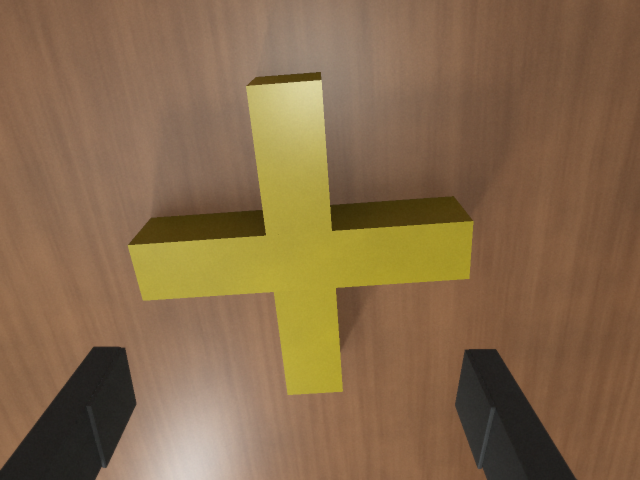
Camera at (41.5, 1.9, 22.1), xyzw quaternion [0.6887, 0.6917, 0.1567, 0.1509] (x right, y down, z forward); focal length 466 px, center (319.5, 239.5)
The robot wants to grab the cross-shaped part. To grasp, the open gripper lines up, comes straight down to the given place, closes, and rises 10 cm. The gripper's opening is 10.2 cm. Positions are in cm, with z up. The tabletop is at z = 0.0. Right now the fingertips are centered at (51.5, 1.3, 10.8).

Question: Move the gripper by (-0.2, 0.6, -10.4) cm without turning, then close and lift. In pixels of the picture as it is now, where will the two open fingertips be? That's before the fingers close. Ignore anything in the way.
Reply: (216, 233) and (415, 234)

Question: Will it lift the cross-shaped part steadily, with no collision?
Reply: No.

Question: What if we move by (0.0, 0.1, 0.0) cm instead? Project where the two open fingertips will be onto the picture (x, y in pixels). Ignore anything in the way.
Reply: (134, 376) and (462, 377)

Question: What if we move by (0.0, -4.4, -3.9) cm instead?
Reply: (54, 306) and (319, 308)

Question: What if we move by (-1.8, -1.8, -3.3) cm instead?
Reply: (106, 273) and (391, 275)

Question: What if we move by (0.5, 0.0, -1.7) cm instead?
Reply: (151, 352) and (443, 353)
